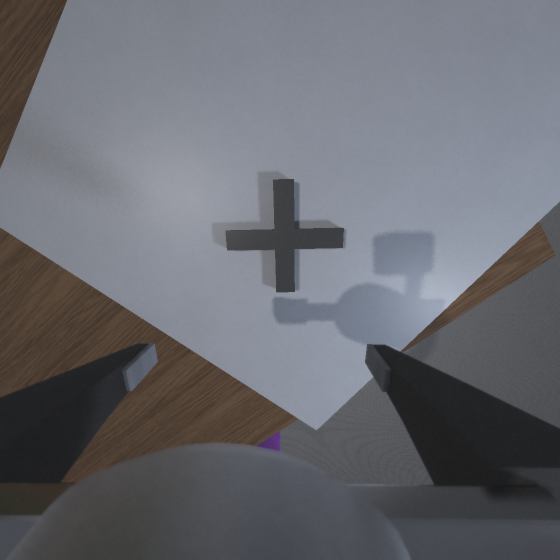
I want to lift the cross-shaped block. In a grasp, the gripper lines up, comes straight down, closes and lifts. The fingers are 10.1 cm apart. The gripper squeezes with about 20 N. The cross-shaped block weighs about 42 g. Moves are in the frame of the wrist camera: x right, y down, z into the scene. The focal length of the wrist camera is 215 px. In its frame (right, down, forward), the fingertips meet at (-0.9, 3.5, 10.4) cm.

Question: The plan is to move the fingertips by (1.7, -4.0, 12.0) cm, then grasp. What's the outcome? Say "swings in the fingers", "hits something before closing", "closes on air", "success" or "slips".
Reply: success

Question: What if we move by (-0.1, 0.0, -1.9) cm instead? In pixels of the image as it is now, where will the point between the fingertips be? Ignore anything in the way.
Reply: (254, 369)

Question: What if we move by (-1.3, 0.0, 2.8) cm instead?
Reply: (244, 337)

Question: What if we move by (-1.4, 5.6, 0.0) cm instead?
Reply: (231, 468)

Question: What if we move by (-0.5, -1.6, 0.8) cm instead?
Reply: (252, 316)

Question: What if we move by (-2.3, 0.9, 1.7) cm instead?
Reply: (223, 357)

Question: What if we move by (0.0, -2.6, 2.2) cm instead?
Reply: (264, 296)

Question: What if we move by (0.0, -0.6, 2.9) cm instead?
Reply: (264, 326)

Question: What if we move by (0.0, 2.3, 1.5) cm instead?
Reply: (263, 384)
